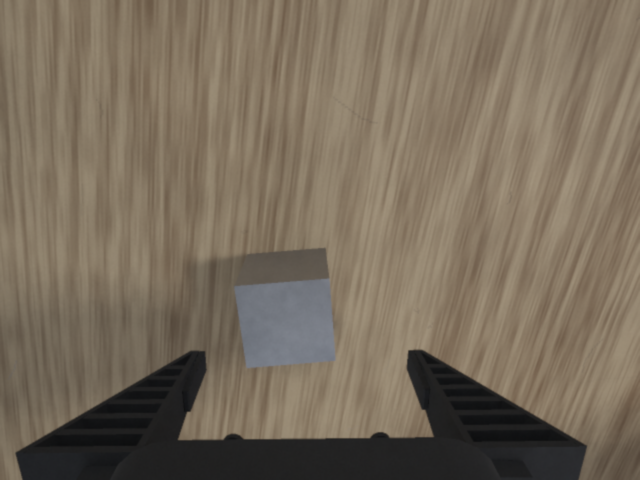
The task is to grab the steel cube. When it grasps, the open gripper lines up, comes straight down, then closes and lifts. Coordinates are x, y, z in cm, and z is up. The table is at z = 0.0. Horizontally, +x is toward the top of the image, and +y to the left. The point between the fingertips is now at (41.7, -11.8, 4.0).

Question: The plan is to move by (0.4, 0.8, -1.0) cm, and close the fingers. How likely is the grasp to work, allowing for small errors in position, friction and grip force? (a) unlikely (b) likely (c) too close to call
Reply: b
